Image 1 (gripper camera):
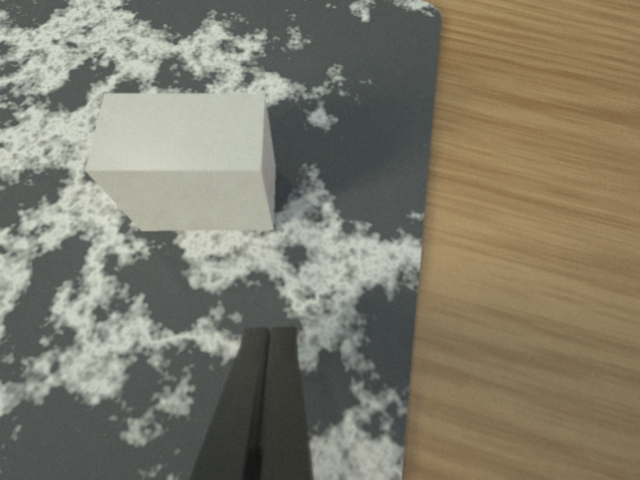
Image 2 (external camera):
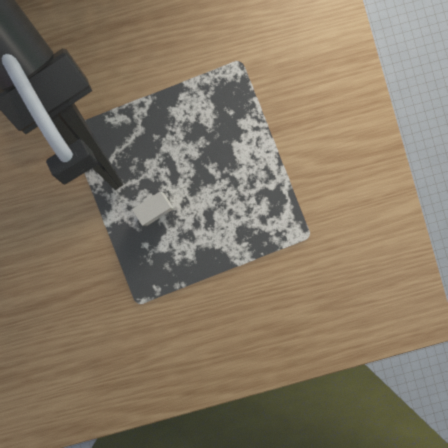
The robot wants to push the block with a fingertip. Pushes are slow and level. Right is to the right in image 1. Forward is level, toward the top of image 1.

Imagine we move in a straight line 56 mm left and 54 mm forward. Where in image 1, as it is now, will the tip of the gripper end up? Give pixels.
(101, 171)

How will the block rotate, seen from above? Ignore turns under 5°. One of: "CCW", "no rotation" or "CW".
CW
